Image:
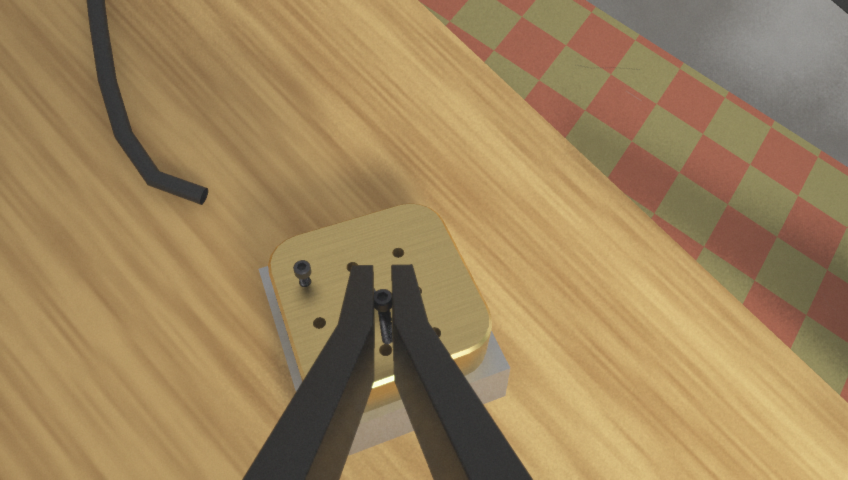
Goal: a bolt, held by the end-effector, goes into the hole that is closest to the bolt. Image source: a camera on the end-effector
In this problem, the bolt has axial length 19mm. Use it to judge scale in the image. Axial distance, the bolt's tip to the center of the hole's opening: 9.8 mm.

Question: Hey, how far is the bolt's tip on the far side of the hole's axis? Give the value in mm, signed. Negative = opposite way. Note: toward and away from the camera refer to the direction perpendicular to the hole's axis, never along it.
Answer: -2.0
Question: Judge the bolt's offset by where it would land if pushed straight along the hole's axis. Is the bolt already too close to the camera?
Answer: Yes
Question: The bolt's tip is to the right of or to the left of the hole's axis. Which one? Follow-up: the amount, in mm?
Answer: Right, 0.6 mm
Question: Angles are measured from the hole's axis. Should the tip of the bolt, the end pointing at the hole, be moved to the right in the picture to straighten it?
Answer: No
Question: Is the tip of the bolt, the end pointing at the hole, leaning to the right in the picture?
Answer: Yes
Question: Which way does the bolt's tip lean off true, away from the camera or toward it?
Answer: Toward
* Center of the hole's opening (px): (385, 350)
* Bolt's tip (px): (387, 339)
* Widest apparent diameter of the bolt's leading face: 12 px
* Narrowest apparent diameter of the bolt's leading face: 10 px
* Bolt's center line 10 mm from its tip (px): (385, 318)
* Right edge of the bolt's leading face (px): (393, 339)
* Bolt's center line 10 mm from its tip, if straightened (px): (386, 320)
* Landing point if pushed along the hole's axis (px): (388, 356)
